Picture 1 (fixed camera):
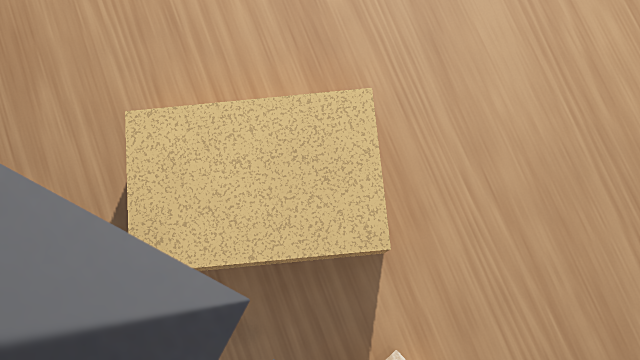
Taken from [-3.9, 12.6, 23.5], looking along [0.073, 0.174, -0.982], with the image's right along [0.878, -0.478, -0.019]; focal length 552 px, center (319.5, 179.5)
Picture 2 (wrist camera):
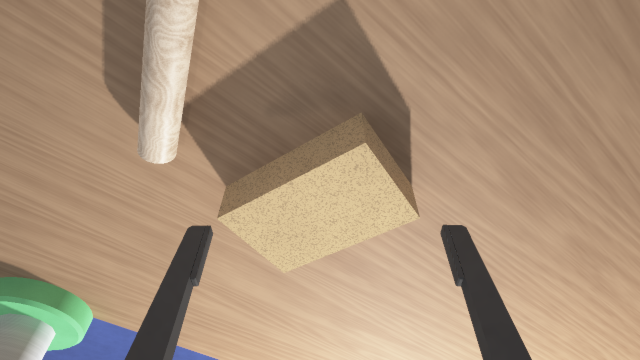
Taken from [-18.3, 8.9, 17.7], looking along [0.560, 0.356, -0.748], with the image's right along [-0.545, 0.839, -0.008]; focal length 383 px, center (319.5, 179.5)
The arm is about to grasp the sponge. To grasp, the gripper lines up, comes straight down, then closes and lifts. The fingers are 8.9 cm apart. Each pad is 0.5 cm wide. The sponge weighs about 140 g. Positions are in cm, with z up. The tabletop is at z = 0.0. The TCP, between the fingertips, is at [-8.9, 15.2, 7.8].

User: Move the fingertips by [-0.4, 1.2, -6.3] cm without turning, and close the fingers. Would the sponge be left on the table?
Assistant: Yes.

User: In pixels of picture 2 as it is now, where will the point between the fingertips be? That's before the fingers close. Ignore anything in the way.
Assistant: [349, 141]

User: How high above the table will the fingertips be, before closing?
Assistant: 1.6 cm
